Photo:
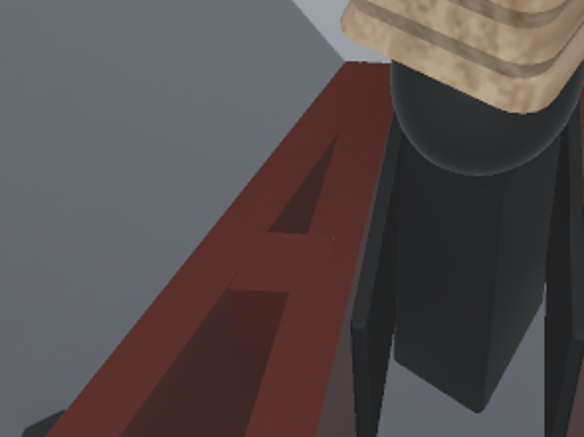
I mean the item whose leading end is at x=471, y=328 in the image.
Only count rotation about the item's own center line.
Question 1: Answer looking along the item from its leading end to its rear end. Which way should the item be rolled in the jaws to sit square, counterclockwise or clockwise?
Clockwise

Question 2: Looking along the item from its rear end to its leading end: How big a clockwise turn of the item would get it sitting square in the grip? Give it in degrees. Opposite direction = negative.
-28

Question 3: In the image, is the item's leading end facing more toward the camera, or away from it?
Away
